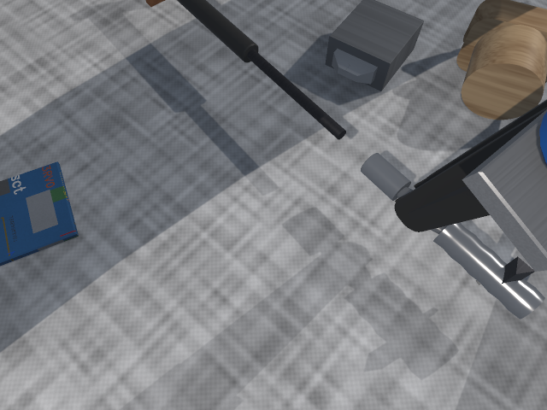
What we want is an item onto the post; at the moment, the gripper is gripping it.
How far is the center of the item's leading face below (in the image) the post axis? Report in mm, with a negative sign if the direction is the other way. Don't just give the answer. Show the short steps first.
Leading end at (369, 162), post at (342, 135)
Gap along the axis ≈ 18.5 mm
Pushed straight on, it lands at (341, 137)
Its miss has a component of 1.9 px down in the image
Scale that way ≈ 2.17 px/mm
Offset = 1.9 / 2.17 = 0.9 mm
Final answer: +0.9

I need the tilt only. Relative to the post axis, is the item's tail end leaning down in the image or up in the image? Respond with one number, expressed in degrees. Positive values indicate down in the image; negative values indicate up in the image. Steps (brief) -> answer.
Leading end at (369, 162)
50 mm back along its center line: (455, 239)
If it were straight, that would be at (455, 239)
The difference has a component of 0.0 px down in the image
At about 2.49 px/mm, that's 0.0 / 2.49 = 0.0 mm
Its tail end leans asin(0.0 / 50) = 0° that way
Final answer: 0
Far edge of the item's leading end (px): (371, 164)
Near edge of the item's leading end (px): (366, 159)
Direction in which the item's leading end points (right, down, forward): [-0.63, -0.68, 0.37]
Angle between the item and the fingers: 72 deg
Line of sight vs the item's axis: 73 deg
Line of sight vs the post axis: 68 deg
